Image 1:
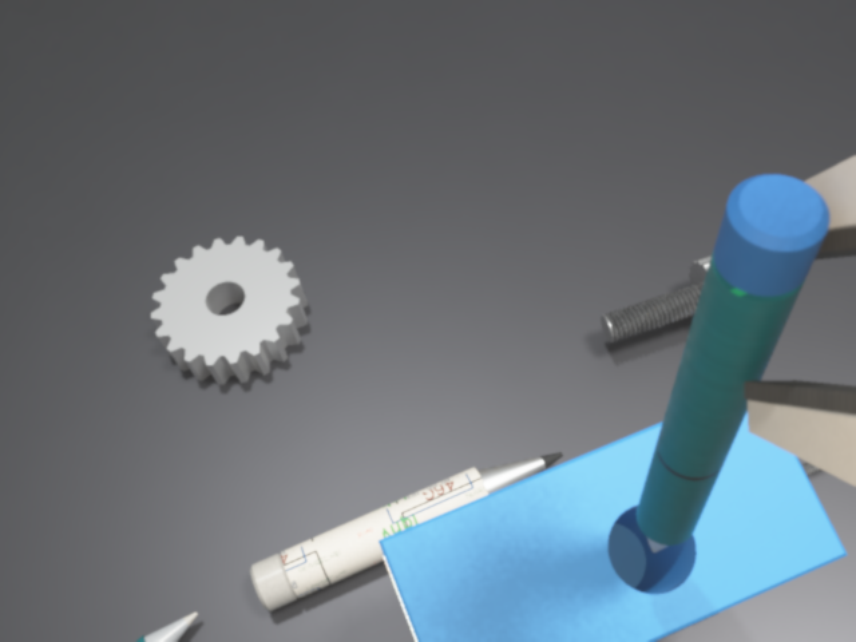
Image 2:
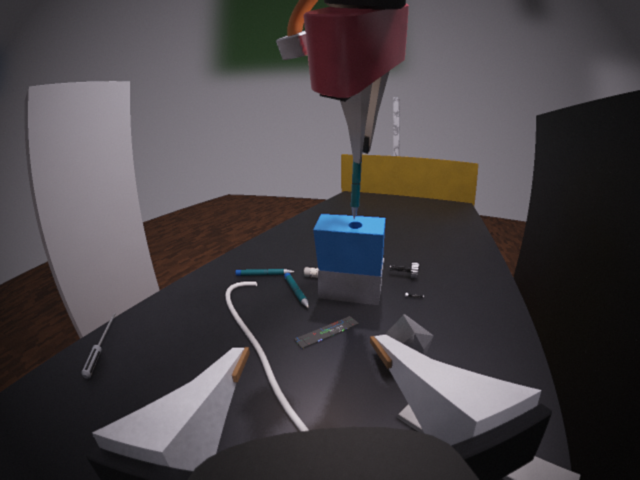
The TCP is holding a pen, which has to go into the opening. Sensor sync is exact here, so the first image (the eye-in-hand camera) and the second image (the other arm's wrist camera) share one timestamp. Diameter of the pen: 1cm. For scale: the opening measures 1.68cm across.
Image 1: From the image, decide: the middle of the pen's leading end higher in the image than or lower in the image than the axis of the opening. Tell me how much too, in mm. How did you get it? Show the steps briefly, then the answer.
Leading end at [654, 549], opening at [652, 548]
Gap along the axis ≈ 7.5 mm
Pushed straight in, it lands at [645, 552]
Its miss has a component of 3.8 px toward the bottom of the picture
Scale that way ≈ 5.45 px/mm
Offset = 3.8 / 5.45 = 0.7 mm
So: Lower, 0.7 mm
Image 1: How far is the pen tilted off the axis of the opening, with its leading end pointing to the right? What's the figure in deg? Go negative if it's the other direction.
+4
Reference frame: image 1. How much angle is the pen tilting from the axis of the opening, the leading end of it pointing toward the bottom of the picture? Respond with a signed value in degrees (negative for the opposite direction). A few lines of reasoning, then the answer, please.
Leading end at [654, 549]
50 mm back along its center line: [701, 422]
If it were straight, that would be at [742, 527]
The difference has a component of 107.5 px toward the top of the picture
At about 7.44 px/mm, that's 107.5 / 7.44 = 14.4 mm
Its tail end leans asin(14.4 / 50) = 17° that way, so its leading end points toward the bottom of the picture
So: +17
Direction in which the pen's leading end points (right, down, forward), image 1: [0.06, 0.55, 0.83]
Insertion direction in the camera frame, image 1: [-0.01, 0.28, 0.96]
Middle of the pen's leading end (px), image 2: [354, 219]
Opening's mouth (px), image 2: [355, 225]
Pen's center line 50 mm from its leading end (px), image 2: [356, 176]
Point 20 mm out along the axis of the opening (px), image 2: [355, 210]
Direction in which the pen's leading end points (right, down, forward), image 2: [-0.03, 0.94, 0.33]
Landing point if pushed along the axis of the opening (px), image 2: [354, 225]
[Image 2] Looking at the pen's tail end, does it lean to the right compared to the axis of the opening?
Yes
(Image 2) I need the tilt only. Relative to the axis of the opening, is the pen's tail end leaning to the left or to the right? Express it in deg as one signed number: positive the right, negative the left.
+5
